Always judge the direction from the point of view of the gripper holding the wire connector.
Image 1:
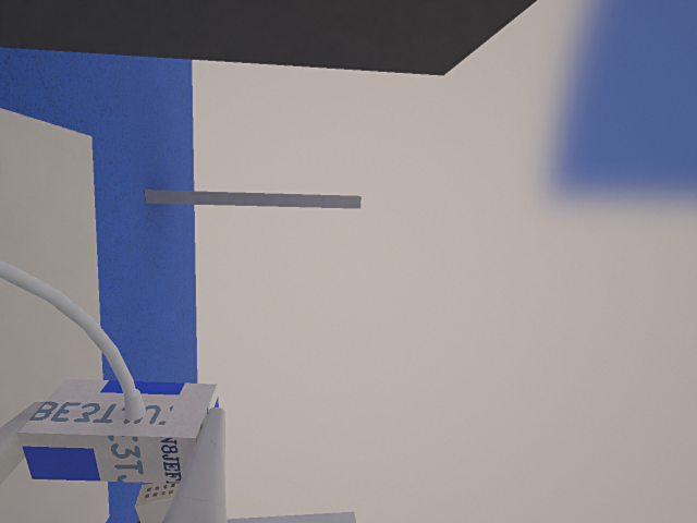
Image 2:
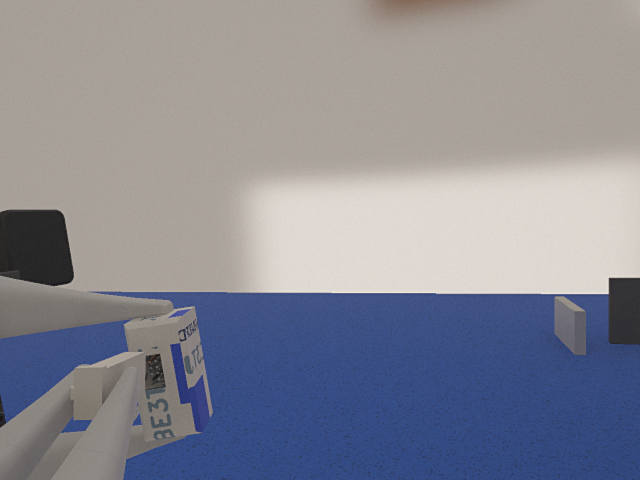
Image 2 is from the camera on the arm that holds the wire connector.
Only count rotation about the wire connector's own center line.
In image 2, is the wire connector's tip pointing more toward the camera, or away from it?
Away

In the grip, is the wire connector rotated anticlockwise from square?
Yes

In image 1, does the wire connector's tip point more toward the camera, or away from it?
Toward

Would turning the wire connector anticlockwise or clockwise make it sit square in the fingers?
Clockwise
